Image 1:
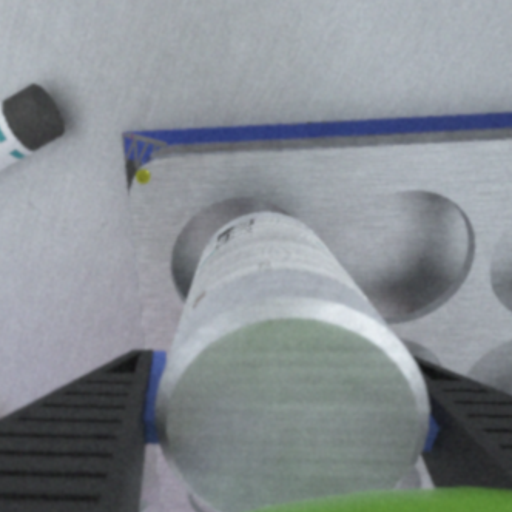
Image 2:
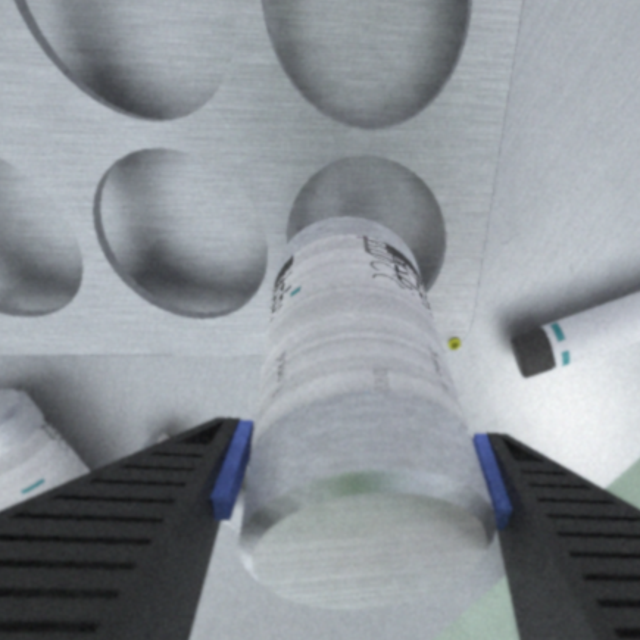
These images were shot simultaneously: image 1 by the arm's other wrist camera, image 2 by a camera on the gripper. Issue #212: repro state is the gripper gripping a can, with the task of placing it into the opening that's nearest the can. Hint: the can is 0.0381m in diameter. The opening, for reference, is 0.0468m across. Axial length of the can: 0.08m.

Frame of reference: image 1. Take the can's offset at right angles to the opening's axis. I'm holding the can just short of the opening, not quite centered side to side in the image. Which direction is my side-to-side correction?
Leftward.
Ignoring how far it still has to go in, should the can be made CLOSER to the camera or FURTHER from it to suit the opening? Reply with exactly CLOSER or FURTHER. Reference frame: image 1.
FURTHER
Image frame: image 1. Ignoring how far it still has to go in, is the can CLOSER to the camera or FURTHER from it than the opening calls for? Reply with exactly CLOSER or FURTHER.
CLOSER
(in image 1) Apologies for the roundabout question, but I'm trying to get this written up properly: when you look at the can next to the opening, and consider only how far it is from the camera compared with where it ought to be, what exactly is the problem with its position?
It's too close to the camera
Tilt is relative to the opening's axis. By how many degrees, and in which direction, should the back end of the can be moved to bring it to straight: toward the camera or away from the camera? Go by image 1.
8°, away from the camera
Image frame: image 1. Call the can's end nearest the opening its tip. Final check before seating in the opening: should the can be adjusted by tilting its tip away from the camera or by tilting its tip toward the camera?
It should be adjusted by tilting its tip 8° toward the camera.
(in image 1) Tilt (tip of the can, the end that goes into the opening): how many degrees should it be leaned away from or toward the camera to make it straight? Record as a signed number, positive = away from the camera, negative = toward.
-8°
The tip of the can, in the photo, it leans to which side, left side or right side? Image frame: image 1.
right
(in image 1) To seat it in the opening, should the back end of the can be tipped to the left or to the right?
right
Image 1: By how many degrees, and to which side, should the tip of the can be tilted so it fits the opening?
2° to the left
